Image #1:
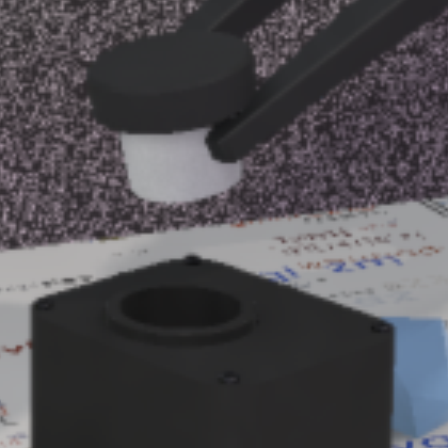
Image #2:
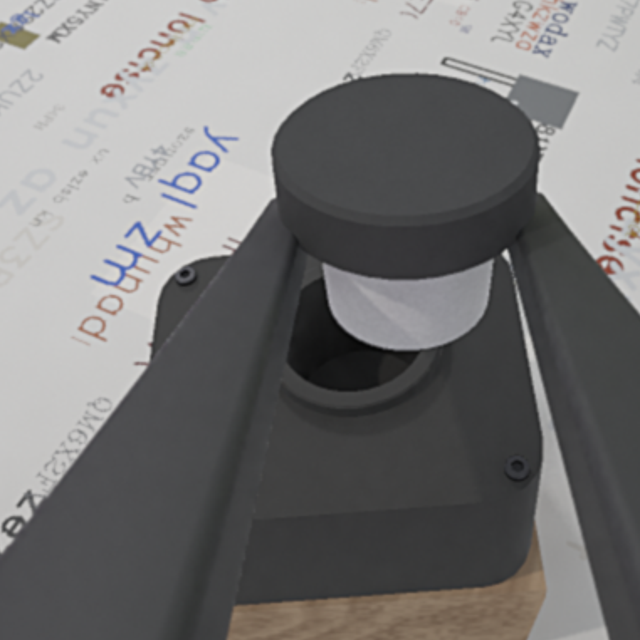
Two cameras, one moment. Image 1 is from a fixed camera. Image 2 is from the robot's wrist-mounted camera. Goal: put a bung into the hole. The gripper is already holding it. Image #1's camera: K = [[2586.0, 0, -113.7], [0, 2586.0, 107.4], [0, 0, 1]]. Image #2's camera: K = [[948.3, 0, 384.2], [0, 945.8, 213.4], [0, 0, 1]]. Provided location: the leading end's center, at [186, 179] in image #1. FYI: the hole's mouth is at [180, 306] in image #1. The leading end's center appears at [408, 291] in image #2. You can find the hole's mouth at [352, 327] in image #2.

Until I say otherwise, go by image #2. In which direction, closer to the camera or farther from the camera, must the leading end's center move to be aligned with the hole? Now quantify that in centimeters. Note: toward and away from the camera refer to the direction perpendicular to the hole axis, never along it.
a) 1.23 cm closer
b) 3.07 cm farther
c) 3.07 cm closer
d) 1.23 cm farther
d
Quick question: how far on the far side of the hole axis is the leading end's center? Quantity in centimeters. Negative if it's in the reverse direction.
-1.23
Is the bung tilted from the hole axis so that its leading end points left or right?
Left
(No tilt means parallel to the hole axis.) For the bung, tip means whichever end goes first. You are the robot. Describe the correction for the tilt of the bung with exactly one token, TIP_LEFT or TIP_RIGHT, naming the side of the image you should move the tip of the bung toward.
TIP_RIGHT
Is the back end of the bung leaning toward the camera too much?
No
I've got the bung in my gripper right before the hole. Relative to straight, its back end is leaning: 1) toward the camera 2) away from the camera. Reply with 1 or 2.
2
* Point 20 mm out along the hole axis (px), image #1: [181, 224]
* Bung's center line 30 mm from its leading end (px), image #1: [168, 60]
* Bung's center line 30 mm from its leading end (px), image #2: [404, 138]
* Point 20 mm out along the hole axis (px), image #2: [342, 262]
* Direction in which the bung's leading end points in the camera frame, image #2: [0.03, 0.78, 0.62]
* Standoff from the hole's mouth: 2.57 cm
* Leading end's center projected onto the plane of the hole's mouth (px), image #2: [413, 376]
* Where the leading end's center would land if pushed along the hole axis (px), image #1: [185, 283]
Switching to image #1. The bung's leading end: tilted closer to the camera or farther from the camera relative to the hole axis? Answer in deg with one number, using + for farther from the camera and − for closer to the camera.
5
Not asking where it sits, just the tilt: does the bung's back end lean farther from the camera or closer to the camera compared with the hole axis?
Closer
